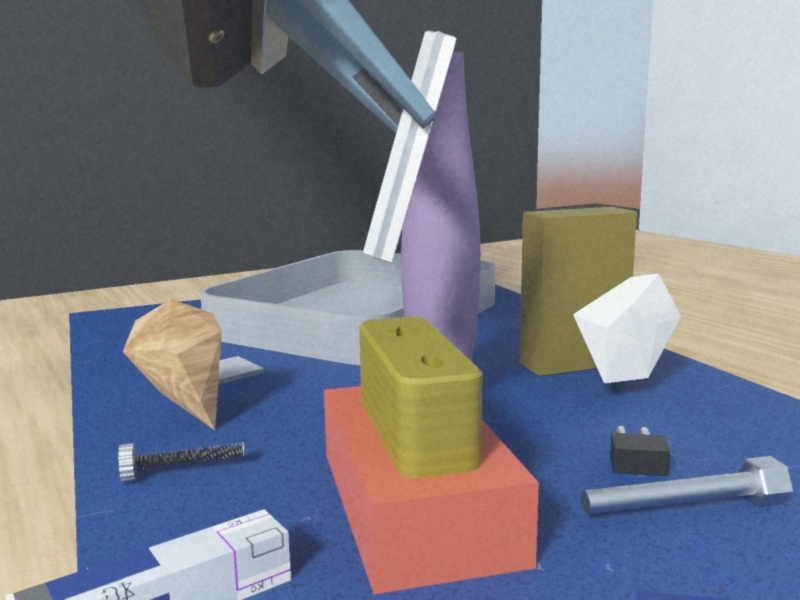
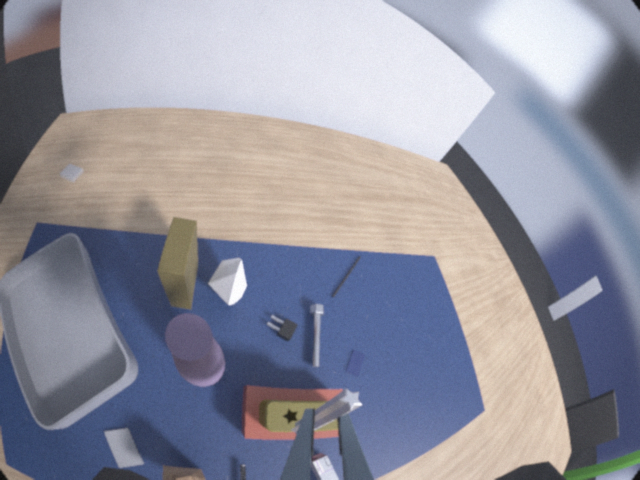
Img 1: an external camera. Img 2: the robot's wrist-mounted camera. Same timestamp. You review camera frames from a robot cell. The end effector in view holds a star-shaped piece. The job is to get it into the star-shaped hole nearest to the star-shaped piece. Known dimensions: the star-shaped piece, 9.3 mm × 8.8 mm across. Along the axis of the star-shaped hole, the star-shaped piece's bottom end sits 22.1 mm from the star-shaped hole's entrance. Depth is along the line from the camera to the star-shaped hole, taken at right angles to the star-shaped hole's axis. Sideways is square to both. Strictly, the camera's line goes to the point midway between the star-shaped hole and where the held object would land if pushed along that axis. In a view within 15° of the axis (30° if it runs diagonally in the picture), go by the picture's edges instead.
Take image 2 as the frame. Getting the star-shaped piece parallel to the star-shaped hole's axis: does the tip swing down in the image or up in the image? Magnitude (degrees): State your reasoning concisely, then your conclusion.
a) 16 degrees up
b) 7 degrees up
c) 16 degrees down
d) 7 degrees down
Tip at (298, 430)
50 mm back along its center line: (334, 409)
If it were straight, that would be at (337, 443)
The difference has a component of 32.1 px up in the image
At about 2.26 px/mm, that's 32.1 / 2.26 = 14.2 mm
Its tail end leans asin(14.2 / 50) = 16° that way, so its tip points down in the image
Answer: a

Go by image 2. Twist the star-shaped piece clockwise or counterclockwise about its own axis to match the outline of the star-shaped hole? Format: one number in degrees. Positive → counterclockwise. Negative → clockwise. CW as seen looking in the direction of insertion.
0

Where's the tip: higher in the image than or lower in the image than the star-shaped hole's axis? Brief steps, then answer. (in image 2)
Tip at (298, 430), star-shaped hole at (290, 416)
Gap along the axis ≈ 22.1 mm
Pushed straight in, it lands at (287, 426)
Its miss has a component of 10.2 px down in the image
Scale that way ≈ 1.39 px/mm
Offset = 10.2 / 1.39 = 7.3 mm
Answer: Lower

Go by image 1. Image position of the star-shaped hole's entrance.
(404, 331)

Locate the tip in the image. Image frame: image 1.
(378, 258)

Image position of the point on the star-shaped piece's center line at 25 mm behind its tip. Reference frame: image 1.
(402, 175)

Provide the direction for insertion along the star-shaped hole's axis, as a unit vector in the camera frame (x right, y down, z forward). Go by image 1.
[0.01, 0.97, 0.24]

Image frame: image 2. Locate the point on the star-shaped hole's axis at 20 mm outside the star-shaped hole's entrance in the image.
(300, 418)

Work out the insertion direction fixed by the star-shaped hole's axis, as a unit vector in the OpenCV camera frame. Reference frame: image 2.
[-0.39, 0.56, 0.73]

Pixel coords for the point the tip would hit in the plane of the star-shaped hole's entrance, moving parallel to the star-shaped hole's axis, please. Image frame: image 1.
(380, 331)

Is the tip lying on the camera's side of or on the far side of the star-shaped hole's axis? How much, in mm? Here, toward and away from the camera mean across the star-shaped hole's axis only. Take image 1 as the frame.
0.5 mm to the far side
